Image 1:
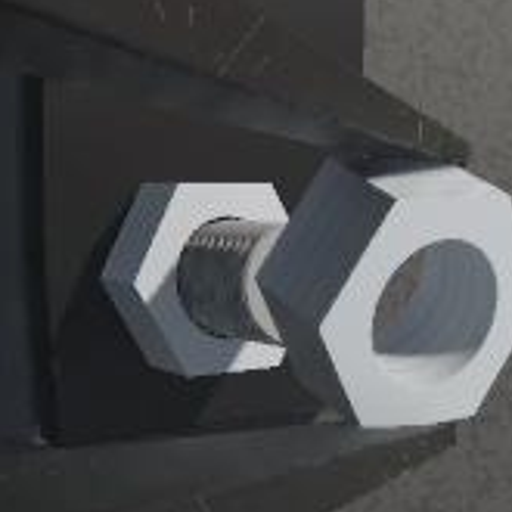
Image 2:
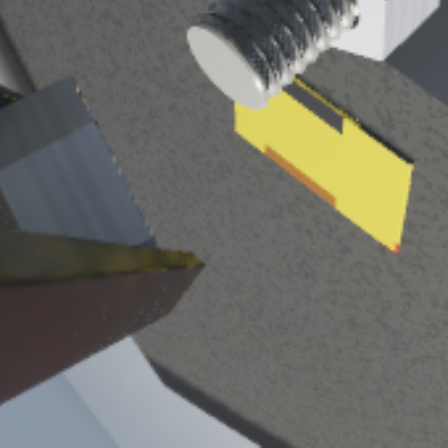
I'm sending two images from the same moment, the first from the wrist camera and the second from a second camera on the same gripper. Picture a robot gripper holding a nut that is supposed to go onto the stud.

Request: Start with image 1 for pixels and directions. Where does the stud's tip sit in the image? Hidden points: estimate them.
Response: [295, 286]

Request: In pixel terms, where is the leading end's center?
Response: [365, 267]

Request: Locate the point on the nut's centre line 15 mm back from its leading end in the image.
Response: [427, 309]

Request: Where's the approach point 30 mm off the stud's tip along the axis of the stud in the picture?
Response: [400, 298]

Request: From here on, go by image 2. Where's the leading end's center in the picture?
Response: [121, 179]

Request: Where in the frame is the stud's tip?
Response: [223, 68]

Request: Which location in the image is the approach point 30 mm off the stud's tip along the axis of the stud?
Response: [98, 185]

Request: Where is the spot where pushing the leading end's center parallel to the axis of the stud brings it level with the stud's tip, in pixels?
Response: [239, 69]

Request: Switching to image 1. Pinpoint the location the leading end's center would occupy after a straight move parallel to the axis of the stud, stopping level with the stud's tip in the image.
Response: [272, 259]

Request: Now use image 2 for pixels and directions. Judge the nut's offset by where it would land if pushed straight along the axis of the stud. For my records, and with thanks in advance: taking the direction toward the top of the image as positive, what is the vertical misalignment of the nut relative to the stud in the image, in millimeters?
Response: -2 mm

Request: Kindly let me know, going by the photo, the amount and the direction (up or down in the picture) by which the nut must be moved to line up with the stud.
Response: Up, 2 mm

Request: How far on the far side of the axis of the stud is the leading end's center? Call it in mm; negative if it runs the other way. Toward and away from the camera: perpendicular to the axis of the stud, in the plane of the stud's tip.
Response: -6

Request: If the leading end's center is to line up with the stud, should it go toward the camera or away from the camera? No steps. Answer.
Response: away

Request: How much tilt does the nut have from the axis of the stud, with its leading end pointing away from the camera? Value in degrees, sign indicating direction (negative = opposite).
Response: -10

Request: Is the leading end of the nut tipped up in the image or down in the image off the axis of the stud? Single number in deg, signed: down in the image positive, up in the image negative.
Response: +16

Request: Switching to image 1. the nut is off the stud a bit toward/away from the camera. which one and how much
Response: toward, 5 mm
